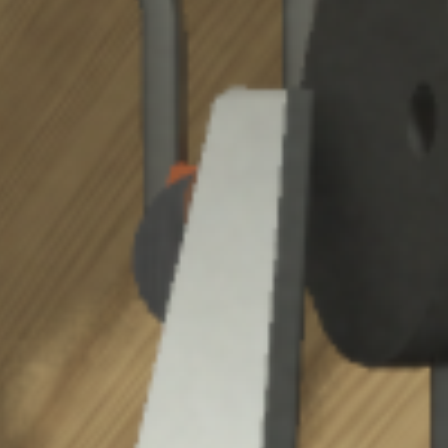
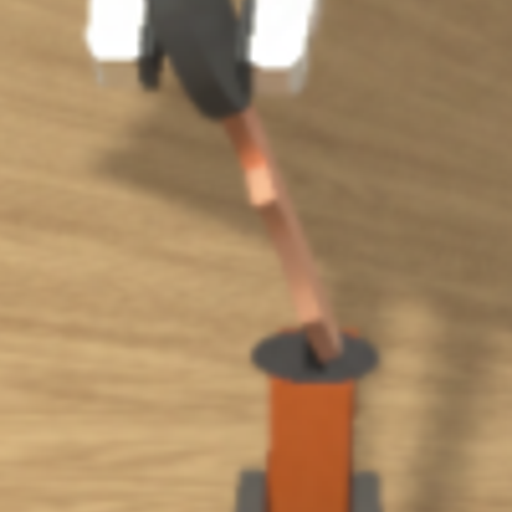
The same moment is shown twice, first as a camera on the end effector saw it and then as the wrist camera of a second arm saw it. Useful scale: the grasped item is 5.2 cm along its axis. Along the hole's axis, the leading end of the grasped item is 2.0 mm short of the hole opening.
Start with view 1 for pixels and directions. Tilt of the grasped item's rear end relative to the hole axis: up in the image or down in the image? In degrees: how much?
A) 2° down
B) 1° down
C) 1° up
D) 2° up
D

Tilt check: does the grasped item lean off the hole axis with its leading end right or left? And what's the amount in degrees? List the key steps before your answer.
Leading end at (196, 209)
30 mm back along its center line: (336, 160)
If it were straight, that would be at (155, 171)
The difference has a component of 179.2 px right
At about 16.54 px/mm, that's 179.2 / 16.54 = 10.8 mm
Its rear end leans asin(10.8 / 30) = 21° that way, so its leading end points left
Final answer: 21° left

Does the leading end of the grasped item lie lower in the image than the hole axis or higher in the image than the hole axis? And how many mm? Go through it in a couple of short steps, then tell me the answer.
Leading end at (196, 209), hole at (221, 256)
Gap along the axis ≈ 2.0 mm
Pushed straight in, it lands at (199, 211)
Its miss has a component of 45.8 px up in the image
Scale that way ≈ 13.29 px/mm
Offset = 45.8 / 13.29 = 3.4 mm
Final answer: 3.4 mm higher

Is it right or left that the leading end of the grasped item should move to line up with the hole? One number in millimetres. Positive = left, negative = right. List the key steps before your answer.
Leading end at (196, 209), hole at (221, 256)
Gap along the axis ≈ 2.0 mm
Pushed straight in, it lands at (199, 211)
Its miss has a component of 22.3 px left
Scale that way ≈ 13.24 px/mm
Offset = 22.3 / 13.24 = 1.7 mm
Final answer: -1.7

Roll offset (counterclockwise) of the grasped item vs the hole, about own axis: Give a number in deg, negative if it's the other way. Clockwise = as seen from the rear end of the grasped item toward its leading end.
1
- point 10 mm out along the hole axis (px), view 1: (210, 249)
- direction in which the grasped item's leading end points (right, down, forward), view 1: [-0.35, 0.18, 0.92]
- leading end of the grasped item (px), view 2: (331, 353)
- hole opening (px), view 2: (315, 355)
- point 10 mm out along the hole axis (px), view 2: (318, 265)
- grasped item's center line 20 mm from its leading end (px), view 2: (261, 173)
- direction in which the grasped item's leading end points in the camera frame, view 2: [0.34, 0.86, 0.39]
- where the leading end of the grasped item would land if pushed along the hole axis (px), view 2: (330, 371)
